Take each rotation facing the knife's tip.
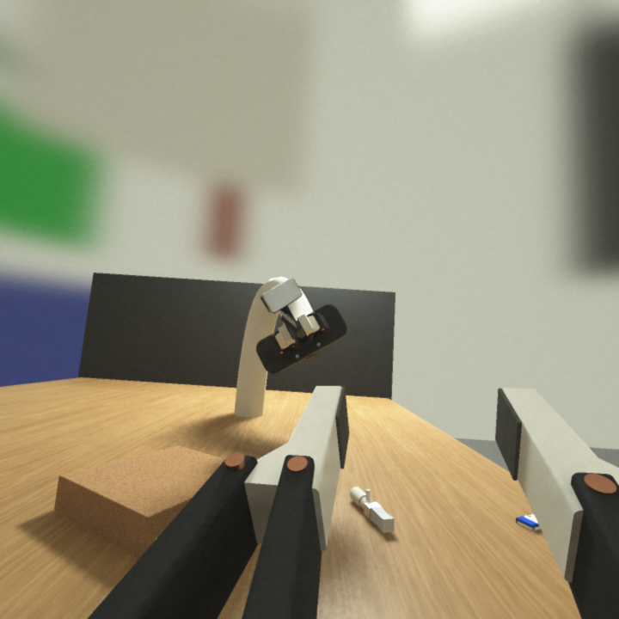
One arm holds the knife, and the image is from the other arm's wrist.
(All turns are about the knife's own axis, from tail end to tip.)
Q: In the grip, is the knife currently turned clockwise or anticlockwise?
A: Anticlockwise
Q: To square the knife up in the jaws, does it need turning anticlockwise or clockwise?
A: Clockwise
